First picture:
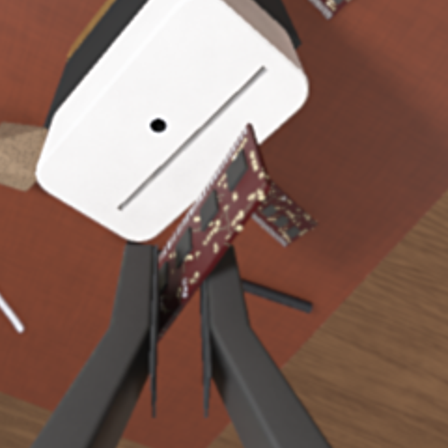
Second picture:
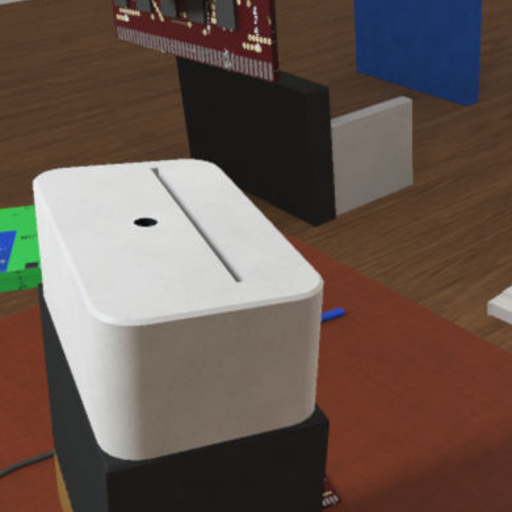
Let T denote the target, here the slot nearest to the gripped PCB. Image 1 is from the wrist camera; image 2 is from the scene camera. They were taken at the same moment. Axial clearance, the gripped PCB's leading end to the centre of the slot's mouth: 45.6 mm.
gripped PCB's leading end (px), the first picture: (179, 229)
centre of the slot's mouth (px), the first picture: (185, 145)
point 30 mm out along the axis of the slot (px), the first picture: (187, 195)
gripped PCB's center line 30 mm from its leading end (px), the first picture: (181, 296)
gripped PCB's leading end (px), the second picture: (188, 58)
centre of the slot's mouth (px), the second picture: (192, 217)
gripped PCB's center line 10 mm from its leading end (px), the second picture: (183, 17)
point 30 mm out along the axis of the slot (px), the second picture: (191, 114)
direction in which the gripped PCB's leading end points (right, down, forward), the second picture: [0.01, 0.91, 0.42]
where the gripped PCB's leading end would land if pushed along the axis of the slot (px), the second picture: (189, 221)
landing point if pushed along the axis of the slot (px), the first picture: (178, 147)

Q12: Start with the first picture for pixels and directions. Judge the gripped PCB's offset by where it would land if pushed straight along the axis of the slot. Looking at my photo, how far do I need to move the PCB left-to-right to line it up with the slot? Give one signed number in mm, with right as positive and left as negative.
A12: +3 mm

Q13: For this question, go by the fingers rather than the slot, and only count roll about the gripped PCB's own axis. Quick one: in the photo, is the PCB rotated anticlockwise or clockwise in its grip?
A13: It's rotated clockwise in its grip.

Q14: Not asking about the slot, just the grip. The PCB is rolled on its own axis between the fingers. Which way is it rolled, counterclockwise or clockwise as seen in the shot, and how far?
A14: Clockwise, 28°

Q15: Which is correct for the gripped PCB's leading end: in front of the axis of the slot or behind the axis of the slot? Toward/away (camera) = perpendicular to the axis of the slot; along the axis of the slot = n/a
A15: behind

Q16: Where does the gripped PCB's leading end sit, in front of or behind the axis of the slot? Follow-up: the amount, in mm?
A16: behind, 1 mm

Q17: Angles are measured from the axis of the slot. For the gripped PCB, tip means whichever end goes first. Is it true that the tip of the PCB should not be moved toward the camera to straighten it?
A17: No

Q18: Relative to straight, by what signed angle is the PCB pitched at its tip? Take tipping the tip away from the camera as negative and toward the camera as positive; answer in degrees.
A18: -7°

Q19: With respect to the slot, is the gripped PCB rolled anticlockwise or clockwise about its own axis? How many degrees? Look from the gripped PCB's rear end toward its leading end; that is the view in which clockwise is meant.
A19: anticlockwise, 12°

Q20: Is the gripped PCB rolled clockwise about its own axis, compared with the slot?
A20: no

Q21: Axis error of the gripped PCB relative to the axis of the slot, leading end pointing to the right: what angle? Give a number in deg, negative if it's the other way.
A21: 0

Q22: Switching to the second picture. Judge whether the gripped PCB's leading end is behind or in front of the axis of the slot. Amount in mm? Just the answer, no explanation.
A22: in front, 3 mm

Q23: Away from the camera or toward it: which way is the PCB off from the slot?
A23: toward

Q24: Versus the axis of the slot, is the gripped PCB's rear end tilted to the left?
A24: yes
